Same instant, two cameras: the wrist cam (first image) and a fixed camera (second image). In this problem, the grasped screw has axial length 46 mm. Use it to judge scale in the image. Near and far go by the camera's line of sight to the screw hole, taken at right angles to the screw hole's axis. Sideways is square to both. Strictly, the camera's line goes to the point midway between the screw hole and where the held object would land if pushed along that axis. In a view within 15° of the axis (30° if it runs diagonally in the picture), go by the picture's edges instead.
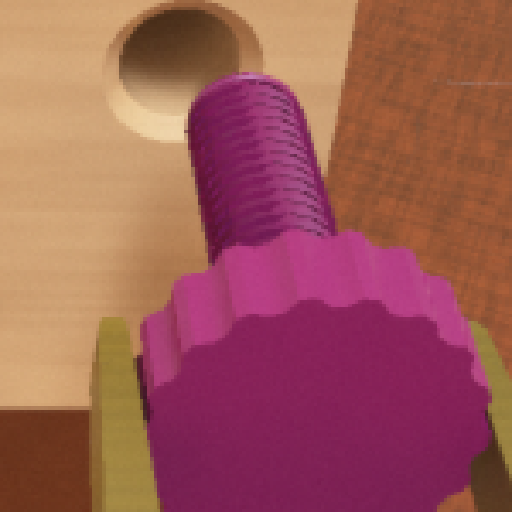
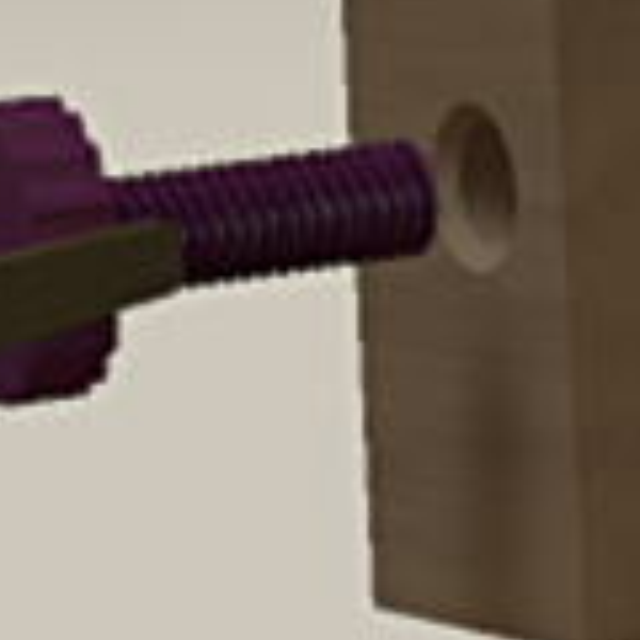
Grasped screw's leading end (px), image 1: [244, 120]
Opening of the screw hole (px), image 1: [183, 72]
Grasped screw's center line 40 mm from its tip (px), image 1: [305, 392]
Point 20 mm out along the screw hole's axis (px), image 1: [219, 180]
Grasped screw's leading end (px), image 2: [413, 197]
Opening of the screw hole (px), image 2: [473, 187]
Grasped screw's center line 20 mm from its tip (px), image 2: [227, 222]
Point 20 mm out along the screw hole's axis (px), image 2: [296, 206]
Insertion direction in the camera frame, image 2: [0.86, -0.03, 0.51]
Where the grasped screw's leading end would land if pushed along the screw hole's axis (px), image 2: [496, 188]
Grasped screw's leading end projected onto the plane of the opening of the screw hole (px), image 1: [226, 72]
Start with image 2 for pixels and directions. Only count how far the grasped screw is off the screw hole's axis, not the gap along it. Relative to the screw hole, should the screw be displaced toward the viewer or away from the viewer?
Away from the viewer
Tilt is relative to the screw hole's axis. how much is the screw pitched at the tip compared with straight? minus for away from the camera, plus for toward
+3°
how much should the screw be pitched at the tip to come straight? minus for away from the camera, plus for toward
-3°
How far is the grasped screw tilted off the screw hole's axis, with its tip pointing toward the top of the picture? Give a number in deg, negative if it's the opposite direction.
1
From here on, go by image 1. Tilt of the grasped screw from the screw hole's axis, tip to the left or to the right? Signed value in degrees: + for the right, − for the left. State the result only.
4
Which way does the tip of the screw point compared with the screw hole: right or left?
Right
